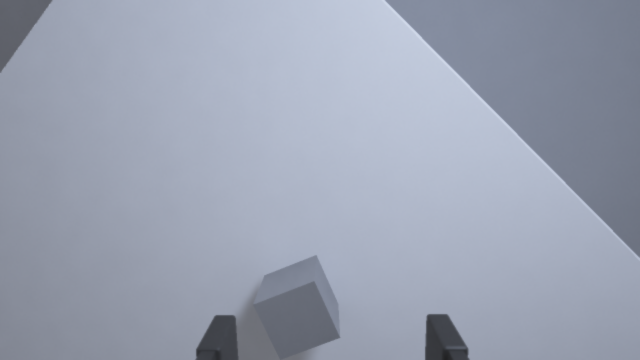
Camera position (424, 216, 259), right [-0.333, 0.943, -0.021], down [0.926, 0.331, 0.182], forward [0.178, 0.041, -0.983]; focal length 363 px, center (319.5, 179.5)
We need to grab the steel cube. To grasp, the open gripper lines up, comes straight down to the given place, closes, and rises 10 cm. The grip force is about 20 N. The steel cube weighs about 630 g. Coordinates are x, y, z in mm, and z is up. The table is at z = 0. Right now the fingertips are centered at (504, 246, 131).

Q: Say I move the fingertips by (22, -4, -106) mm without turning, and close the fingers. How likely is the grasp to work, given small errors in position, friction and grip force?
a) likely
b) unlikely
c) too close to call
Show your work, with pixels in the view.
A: Open fingertips: (260, 270) and (366, 269)
Their height above the table: 25 mm
Way in: clear.
The fingers overlap it by 18 mm from their tips.
They meet a corner or a slope.
That's too steep for friction to hold.
Answer: b

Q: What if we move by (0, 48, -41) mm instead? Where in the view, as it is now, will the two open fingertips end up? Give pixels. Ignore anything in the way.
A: (347, 319) and (493, 318)

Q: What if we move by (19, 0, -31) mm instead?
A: (241, 331) and (393, 331)

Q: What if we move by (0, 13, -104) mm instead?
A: (292, 249) and (401, 248)

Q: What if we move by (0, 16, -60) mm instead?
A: (290, 280) and (422, 279)
